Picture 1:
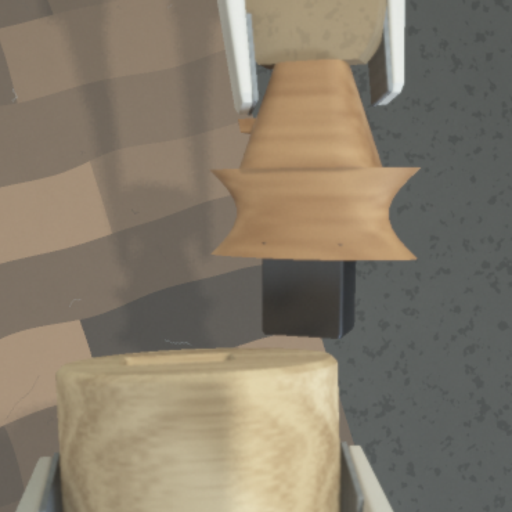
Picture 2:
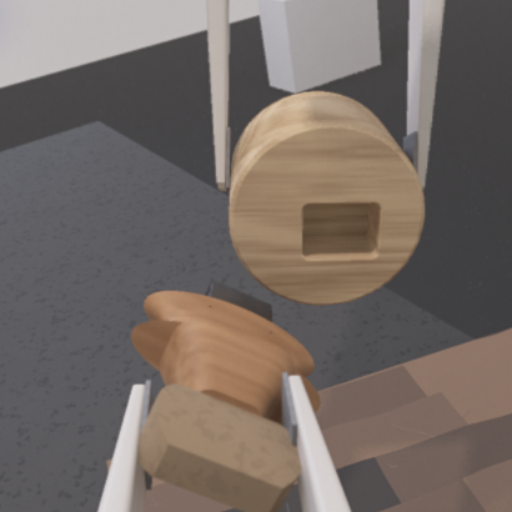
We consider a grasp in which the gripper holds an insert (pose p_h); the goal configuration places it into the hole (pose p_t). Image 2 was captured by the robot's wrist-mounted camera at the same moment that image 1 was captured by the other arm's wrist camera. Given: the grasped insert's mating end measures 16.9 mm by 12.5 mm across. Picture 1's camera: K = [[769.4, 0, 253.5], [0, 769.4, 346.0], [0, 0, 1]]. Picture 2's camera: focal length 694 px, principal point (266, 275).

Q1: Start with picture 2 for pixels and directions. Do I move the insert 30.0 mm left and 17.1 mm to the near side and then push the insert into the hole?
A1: Not yet. That move goes the wrong way. Swing the insert's tail end 7.3 degrees to the far side, pivoting on its tip. Turn it 25.7 degrees counterclockwise, as seen from its tail end. Shift the insert 30.0 mm right and 17.1 mm to the near side. Then guide it straight in.
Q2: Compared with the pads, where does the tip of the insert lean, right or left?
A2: Right
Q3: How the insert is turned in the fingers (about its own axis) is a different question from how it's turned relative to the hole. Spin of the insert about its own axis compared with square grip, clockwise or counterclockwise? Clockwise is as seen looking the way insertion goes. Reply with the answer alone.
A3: Clockwise
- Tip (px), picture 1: (308, 331)
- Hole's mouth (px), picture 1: (177, 358)
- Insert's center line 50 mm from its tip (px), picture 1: (311, 81)
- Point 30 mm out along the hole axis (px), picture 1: (170, 189)
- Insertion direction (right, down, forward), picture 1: [0.04, 1.00, 0.08]
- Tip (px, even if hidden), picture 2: (232, 311)
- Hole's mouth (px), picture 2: (341, 231)
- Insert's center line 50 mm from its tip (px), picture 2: (224, 410)
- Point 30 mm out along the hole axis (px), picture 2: (359, 286)
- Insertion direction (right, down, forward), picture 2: [-0.03, -0.44, 0.90]
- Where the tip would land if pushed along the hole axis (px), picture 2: (232, 306)
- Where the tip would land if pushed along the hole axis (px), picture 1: (309, 343)
